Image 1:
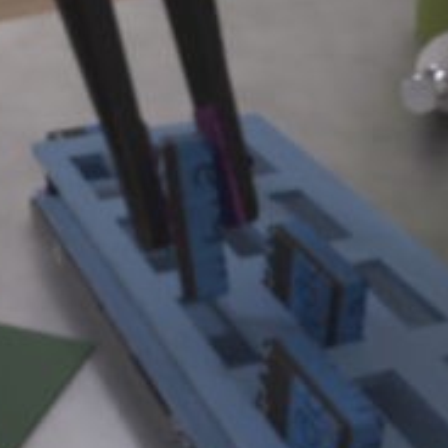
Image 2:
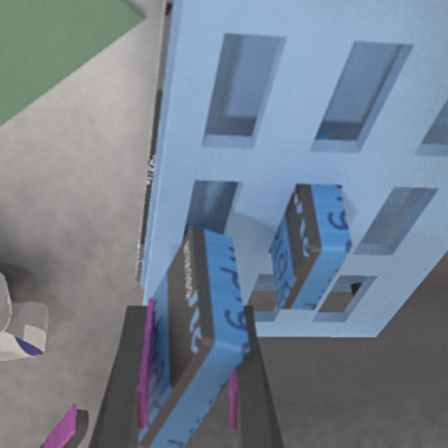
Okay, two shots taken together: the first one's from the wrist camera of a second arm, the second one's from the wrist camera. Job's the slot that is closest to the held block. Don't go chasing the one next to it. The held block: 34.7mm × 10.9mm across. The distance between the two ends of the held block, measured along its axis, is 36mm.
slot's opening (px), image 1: (221, 327)
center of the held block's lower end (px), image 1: (202, 284)
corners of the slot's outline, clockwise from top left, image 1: (173, 297), (215, 289), (274, 360), (228, 370)
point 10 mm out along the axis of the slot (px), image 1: (223, 294)
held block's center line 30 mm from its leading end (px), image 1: (185, 161)
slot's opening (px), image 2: (209, 218)
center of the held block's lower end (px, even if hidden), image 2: (183, 279)
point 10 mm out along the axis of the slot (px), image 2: (211, 252)
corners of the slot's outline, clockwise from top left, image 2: (194, 179), (243, 181), (222, 251), (180, 251)
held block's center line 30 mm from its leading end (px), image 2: (188, 378)
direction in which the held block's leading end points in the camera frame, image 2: [-0.06, -0.48, 0.87]
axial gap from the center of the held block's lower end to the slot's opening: 16 mm
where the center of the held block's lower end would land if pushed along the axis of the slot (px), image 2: (181, 224)
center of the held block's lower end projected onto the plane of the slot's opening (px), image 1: (200, 339)
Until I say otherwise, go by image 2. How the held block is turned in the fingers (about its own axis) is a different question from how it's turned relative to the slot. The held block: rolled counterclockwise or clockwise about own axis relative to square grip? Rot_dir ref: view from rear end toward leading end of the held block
clockwise
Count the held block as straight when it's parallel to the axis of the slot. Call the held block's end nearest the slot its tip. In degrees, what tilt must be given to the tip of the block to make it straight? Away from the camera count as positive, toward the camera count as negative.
-20.9°
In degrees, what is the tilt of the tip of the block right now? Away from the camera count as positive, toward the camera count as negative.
+20.9°
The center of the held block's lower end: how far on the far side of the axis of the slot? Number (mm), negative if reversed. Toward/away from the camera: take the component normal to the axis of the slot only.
2
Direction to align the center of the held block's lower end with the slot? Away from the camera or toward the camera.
toward
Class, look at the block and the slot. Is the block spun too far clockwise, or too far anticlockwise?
clockwise
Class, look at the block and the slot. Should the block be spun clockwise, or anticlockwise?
anticlockwise
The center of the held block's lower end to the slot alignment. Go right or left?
right
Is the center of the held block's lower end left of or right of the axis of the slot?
left
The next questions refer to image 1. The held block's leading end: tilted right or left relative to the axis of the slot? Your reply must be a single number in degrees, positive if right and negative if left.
9.8
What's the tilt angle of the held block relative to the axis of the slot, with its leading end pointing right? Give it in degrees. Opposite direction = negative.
9.8
